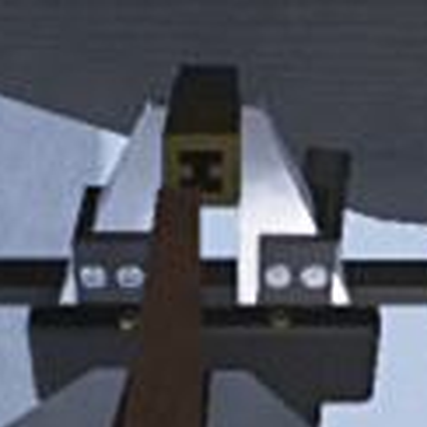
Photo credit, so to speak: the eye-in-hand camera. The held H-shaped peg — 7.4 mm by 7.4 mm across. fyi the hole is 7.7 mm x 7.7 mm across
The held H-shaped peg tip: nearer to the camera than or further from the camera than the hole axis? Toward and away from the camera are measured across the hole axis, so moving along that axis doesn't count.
further
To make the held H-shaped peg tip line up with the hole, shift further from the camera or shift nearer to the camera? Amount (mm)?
3.9 mm nearer
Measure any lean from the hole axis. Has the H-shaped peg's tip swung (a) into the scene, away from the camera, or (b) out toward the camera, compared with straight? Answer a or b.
a
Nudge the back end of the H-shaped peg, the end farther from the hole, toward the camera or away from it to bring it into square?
Away from it
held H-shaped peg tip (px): (179,207)
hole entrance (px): (201,172)
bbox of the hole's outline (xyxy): [178, 151, 223, 192]
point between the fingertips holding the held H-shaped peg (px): (170,385)
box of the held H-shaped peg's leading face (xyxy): [157, 186, 201, 228]
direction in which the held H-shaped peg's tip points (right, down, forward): [-0.06, -0.27, 0.96]
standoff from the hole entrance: 7.7 mm
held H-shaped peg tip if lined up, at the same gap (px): (199,187)
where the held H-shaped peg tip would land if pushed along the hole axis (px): (181,191)
